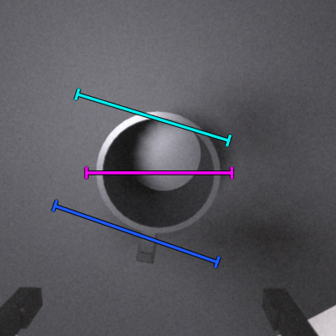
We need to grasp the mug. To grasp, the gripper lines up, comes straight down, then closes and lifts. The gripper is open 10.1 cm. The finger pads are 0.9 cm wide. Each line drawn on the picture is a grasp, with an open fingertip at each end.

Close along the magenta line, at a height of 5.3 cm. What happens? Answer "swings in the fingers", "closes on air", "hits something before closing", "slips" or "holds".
holds
